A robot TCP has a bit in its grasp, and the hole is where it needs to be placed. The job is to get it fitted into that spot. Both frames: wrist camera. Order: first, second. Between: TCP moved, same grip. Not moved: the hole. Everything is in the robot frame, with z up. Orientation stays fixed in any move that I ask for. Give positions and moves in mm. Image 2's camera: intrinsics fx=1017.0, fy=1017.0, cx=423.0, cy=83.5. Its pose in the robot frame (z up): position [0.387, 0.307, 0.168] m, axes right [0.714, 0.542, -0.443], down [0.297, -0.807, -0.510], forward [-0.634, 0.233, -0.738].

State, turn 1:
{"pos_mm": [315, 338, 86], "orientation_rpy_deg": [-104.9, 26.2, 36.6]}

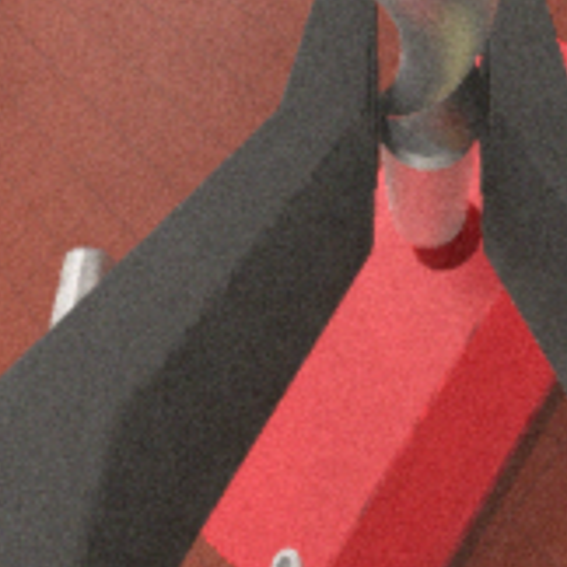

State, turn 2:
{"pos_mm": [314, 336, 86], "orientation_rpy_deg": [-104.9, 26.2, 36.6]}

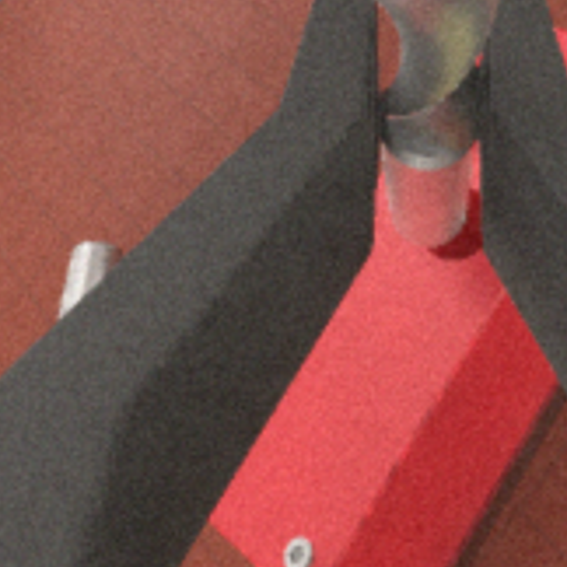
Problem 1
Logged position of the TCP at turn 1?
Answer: [315, 338, 86]
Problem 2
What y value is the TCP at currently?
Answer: 336
